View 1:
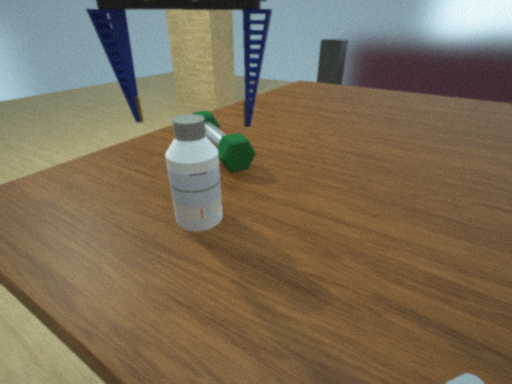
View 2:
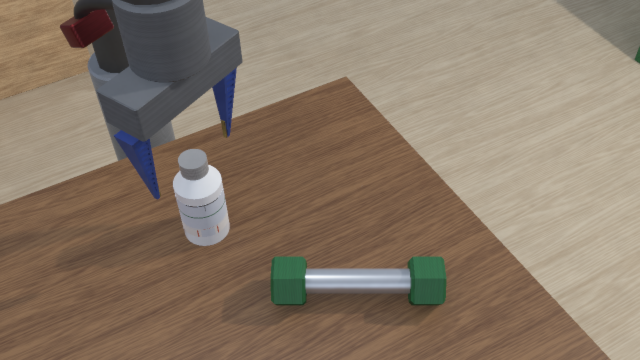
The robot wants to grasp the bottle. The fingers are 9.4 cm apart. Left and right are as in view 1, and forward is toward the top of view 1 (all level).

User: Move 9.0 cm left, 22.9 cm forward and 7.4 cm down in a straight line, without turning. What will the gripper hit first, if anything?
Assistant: The dumbbell
